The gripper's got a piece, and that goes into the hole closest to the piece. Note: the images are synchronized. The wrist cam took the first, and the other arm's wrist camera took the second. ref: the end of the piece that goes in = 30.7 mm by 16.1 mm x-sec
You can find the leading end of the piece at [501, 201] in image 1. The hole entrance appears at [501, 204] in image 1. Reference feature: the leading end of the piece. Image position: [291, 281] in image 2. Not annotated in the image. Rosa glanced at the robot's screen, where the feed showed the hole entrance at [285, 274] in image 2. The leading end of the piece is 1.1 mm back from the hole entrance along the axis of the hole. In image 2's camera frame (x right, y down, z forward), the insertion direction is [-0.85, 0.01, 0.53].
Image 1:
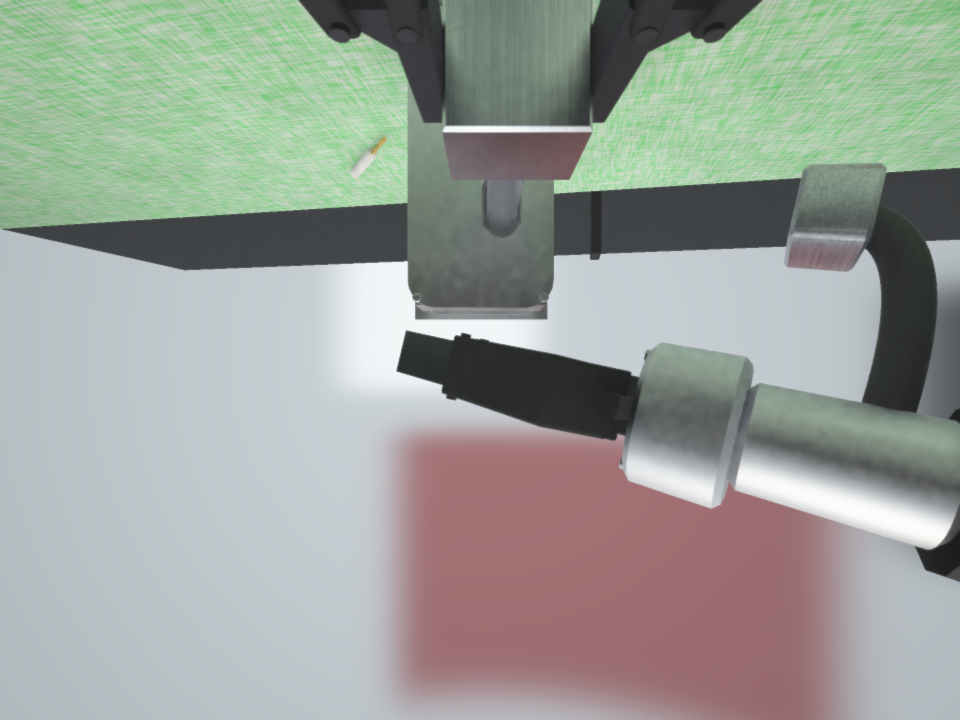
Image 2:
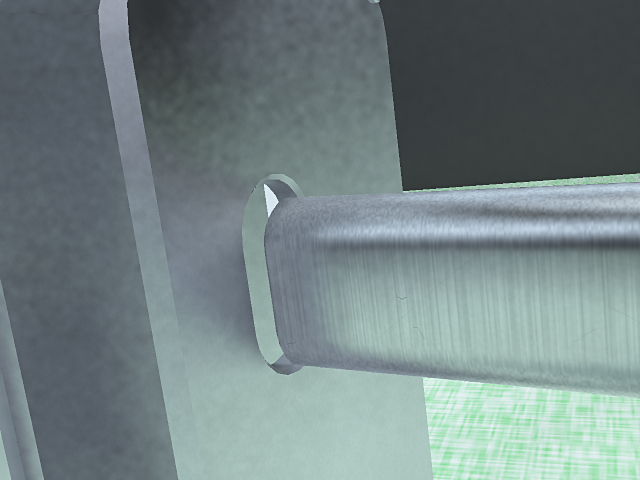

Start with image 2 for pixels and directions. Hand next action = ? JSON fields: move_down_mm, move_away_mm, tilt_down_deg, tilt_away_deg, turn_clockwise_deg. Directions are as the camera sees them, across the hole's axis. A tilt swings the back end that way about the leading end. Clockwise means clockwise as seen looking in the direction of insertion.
{"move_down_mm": -1.2, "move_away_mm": -0.4, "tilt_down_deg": 0, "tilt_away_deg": 0, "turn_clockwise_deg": 0}
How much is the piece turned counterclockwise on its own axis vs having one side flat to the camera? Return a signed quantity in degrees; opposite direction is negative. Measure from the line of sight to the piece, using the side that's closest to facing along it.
17
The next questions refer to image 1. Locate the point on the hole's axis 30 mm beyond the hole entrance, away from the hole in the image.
[503, 184]
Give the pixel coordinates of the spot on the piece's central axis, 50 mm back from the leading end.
[505, 163]
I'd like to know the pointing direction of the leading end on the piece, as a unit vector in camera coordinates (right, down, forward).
[0.00, 0.00, 1.00]
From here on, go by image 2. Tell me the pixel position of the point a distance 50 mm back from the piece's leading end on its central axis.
[576, 289]
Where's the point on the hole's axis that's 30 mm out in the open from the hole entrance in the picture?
[440, 278]
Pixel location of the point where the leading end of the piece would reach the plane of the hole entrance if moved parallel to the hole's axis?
[286, 281]
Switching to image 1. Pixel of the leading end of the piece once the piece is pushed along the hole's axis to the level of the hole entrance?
[501, 202]
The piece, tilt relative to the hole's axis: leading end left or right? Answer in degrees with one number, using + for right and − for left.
0
